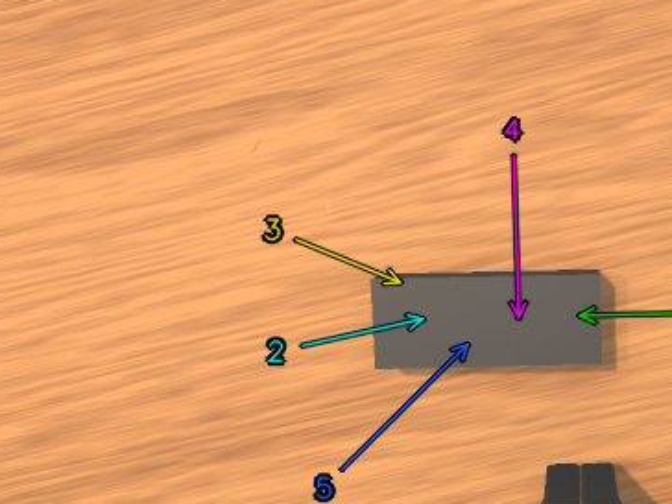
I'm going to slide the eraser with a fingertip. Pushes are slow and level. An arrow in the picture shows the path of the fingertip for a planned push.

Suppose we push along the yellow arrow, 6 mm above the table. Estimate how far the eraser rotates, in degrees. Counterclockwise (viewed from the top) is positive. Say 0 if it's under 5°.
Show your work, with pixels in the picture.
The push goes from [295, 239] to [400, 282].
In the picture, it goes mostly right.
The center of mass is at [490, 317].
The push's line passes through the center of mass.
Pushing right, through the center of mass, slides it with almost no turn.
Answer: 0
